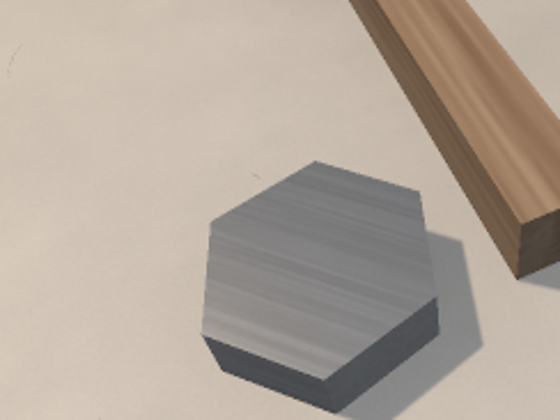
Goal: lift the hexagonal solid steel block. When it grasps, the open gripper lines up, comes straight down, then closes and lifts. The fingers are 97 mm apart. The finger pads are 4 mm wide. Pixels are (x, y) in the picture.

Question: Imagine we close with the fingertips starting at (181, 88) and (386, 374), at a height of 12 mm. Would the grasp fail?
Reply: No.
